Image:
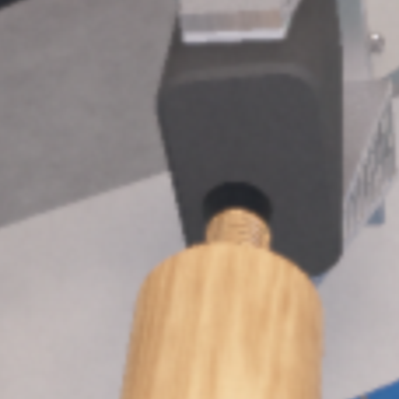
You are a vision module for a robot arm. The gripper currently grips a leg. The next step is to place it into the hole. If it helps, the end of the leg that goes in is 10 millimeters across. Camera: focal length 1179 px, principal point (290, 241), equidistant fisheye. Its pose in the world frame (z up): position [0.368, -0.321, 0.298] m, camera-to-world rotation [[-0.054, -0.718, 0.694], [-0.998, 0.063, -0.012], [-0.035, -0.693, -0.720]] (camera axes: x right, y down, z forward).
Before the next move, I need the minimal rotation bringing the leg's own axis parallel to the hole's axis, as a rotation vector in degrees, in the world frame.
[0, 0, 0]
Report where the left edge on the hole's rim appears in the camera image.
(201, 206)
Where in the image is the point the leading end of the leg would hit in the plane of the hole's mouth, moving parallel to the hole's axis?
(240, 210)
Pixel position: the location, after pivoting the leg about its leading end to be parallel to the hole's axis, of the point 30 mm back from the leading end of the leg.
(223, 368)
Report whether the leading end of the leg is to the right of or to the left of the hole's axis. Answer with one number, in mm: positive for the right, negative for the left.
0.6
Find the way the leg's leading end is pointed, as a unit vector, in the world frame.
[0.99, -0.08, -0.15]
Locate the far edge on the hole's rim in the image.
(233, 238)
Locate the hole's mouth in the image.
(236, 210)
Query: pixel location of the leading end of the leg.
(237, 234)
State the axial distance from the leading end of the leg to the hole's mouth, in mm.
6.3 mm
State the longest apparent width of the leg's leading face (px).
61 px
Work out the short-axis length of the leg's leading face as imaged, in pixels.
48 px
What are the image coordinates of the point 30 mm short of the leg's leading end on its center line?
(224, 367)
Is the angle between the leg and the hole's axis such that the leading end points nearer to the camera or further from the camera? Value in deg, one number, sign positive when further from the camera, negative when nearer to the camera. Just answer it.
0
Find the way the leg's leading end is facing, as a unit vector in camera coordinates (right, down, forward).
[0.03, -0.61, 0.79]
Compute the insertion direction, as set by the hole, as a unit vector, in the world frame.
[0.99, -0.08, -0.14]
